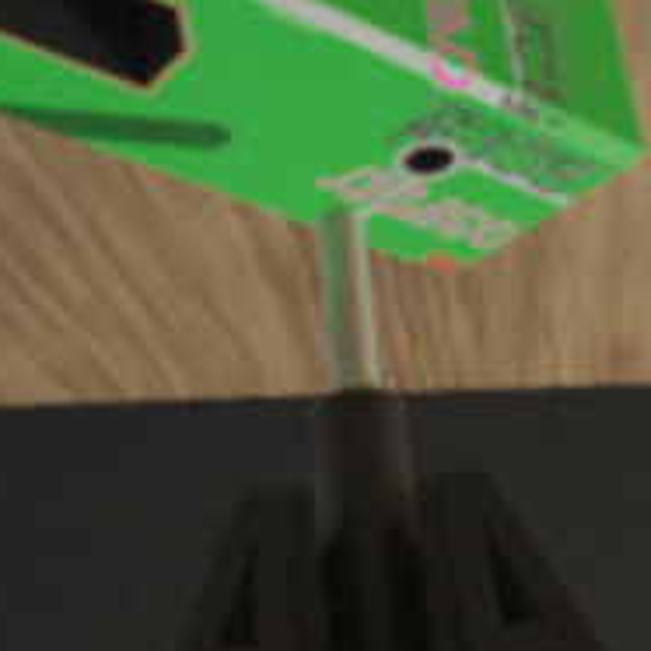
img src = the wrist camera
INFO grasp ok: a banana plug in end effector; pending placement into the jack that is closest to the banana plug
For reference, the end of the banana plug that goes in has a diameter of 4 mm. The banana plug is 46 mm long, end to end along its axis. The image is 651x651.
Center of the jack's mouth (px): x=428, y=160
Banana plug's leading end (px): x=337, y=213
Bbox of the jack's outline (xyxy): [402, 145, 454, 174]
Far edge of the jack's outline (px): x=429, y=174
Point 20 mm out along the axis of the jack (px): x=457, y=359
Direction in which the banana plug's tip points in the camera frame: [-0.04, -0.86, 0.51]
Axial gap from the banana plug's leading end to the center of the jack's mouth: 6.9 mm
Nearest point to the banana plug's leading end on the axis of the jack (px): x=438, y=225
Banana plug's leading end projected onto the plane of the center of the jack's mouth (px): x=330, y=147
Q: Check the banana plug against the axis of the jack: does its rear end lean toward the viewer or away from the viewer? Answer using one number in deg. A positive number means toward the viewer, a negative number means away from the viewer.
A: -0.4
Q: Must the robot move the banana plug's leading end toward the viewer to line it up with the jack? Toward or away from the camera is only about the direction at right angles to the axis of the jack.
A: No
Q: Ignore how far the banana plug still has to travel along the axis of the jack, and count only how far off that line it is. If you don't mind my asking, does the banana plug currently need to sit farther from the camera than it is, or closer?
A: farther
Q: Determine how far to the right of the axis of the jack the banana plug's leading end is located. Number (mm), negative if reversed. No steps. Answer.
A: -8.5
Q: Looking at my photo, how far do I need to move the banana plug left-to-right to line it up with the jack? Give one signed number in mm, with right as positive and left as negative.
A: +8.5 mm
